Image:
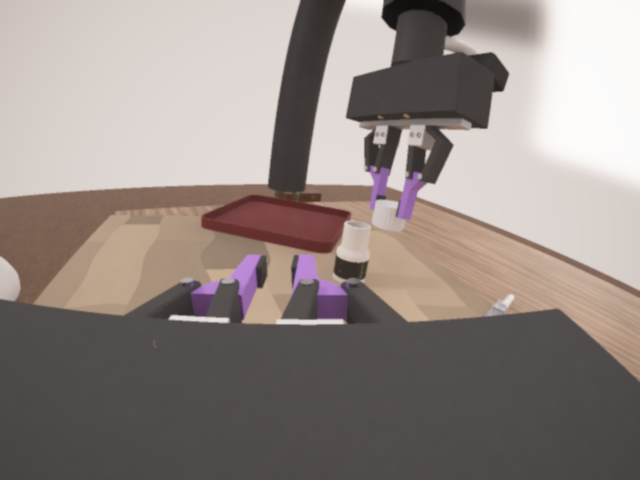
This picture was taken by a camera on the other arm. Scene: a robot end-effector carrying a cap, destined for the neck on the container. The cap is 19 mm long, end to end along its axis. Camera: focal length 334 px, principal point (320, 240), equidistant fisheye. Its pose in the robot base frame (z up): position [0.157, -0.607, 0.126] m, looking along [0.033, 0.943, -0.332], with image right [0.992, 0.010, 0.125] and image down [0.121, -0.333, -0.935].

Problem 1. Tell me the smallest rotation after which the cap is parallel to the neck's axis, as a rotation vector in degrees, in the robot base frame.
[-1, -1, 0]

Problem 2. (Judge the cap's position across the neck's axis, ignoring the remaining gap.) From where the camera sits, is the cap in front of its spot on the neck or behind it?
behind

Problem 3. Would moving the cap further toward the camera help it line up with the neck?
Yes

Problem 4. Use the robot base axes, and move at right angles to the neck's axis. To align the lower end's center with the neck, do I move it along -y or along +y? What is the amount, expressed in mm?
Hard to tell from this view: somewhere between 10 mm -y and 2 mm +y. I'd look again from closer, or from another side.

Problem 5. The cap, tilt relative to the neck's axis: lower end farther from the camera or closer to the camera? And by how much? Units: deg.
Farther, 1°

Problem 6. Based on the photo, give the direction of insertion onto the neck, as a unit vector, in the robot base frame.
[0.00, 0.00, -1.00]

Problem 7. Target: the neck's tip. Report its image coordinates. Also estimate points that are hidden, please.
(357, 224)

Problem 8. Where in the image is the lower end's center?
(387, 225)

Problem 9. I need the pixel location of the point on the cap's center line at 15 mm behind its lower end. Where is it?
(391, 209)

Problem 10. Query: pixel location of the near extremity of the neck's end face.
(356, 228)

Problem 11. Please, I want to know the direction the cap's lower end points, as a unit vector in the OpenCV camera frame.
[-0.14, 0.93, 0.35]

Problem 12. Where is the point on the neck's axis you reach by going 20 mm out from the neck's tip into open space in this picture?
(361, 201)

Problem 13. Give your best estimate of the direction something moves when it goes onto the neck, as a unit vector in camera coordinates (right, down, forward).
[-0.13, 0.93, 0.33]

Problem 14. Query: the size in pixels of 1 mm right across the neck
1.2

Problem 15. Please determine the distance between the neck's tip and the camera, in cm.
28.0 cm

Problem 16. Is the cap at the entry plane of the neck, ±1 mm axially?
Yes

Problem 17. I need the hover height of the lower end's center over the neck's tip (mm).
0 mm

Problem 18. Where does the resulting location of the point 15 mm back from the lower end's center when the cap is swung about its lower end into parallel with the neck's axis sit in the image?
(390, 208)

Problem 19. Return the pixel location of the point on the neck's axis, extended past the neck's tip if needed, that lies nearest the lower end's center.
(358, 224)

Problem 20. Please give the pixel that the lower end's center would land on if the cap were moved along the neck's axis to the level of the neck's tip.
(387, 226)
